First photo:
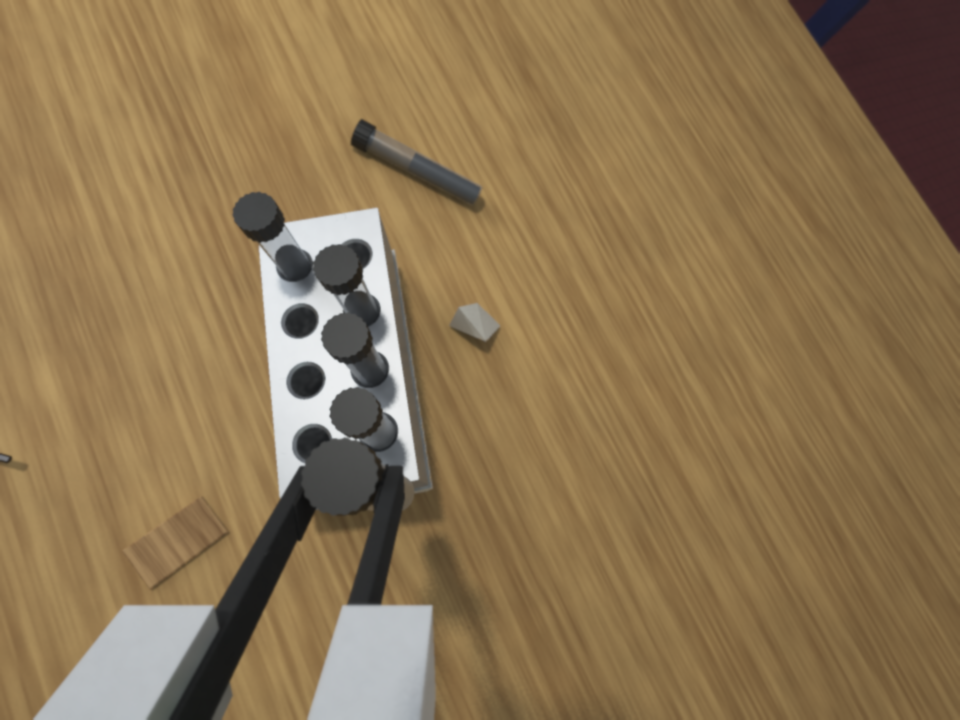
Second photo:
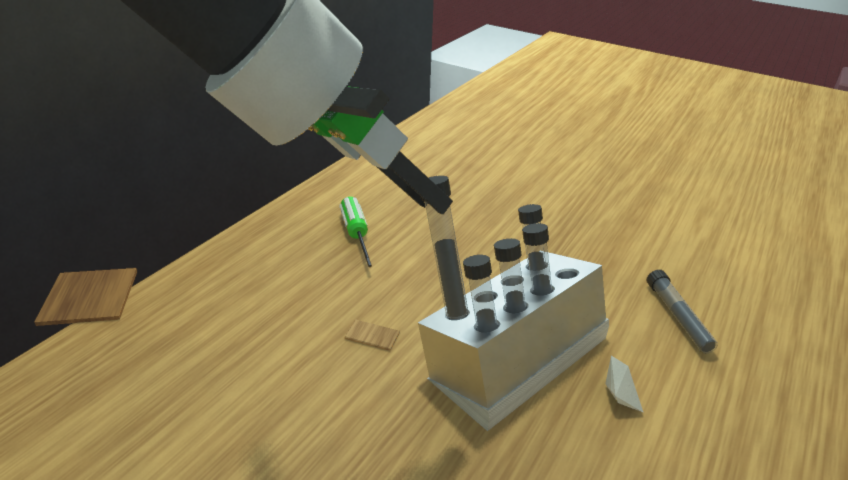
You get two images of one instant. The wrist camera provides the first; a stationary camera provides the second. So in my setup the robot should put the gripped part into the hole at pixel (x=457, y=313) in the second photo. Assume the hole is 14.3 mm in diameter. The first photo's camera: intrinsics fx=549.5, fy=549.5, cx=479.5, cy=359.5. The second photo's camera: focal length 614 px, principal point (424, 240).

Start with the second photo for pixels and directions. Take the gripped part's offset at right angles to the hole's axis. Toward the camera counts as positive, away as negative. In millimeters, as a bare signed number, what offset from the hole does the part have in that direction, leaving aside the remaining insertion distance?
44.8
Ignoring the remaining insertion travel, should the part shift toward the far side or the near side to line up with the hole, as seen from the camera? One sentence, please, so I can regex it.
It should shift toward the far side.
